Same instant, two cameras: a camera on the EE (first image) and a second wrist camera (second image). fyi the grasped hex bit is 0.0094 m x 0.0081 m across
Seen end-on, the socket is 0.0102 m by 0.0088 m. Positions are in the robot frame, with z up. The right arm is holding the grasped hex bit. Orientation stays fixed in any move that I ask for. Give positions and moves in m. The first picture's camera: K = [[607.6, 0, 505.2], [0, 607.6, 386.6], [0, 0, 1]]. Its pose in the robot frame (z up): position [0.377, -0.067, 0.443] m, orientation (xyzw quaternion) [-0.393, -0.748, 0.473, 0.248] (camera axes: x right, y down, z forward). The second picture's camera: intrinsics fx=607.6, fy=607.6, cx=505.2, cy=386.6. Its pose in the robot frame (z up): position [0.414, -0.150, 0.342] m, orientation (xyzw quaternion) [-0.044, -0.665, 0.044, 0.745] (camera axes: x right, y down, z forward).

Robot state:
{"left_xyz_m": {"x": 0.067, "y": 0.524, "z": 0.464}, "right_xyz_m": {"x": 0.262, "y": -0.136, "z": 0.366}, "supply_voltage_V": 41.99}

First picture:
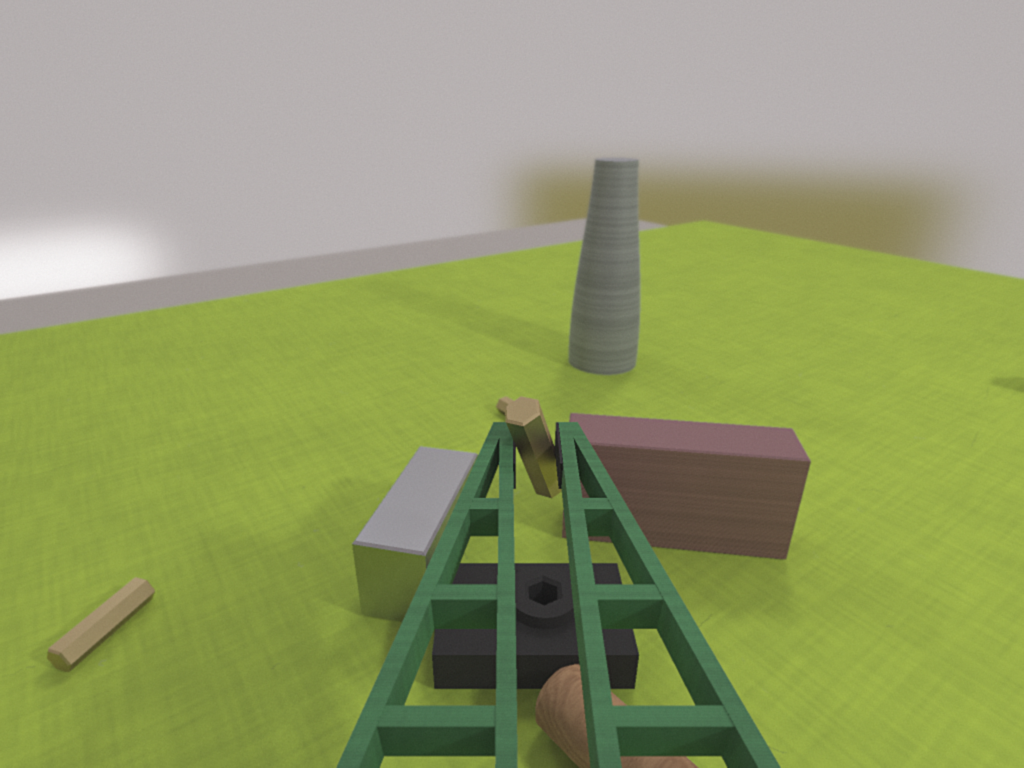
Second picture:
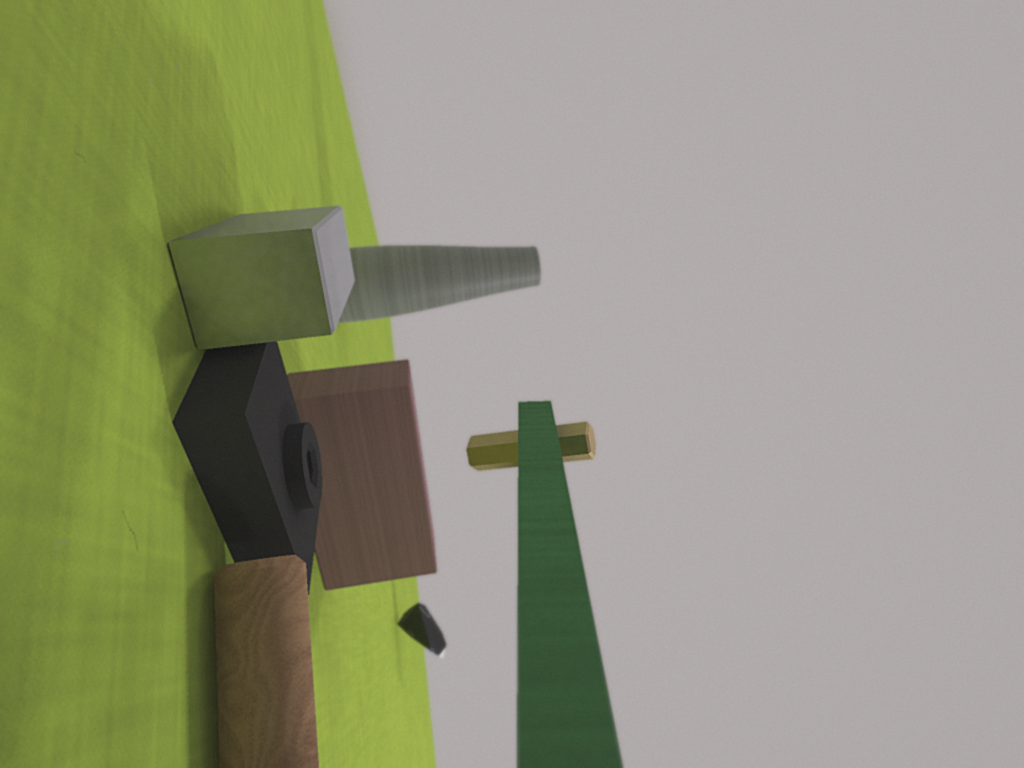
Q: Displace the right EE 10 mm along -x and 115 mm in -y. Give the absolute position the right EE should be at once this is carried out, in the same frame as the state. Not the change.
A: {"x": 0.252, "y": -0.251, "z": 0.366}
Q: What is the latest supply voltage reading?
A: 41.99 V
